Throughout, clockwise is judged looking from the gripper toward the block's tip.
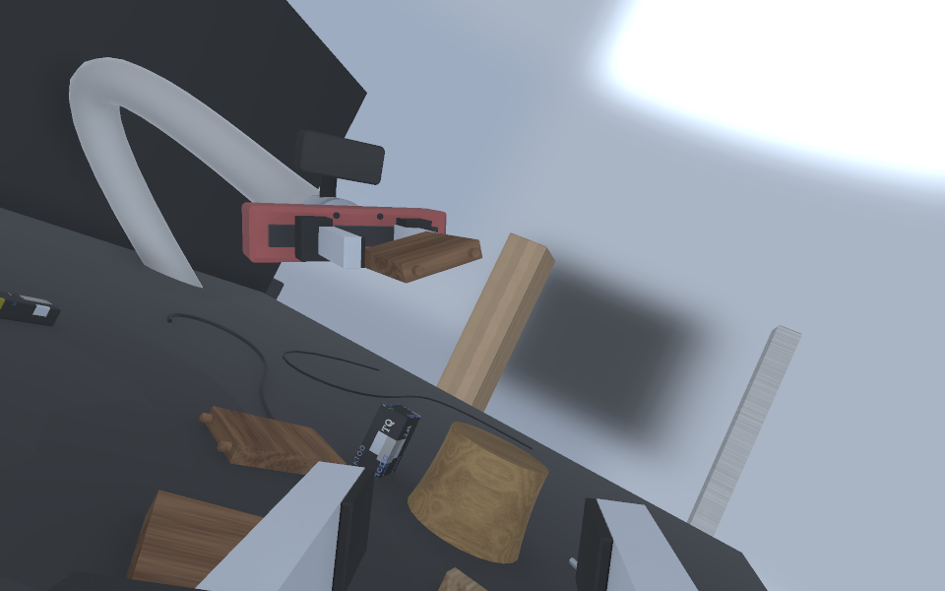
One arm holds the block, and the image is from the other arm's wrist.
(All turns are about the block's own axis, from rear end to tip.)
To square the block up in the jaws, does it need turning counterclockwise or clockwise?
counterclockwise
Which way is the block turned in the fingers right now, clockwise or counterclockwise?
clockwise
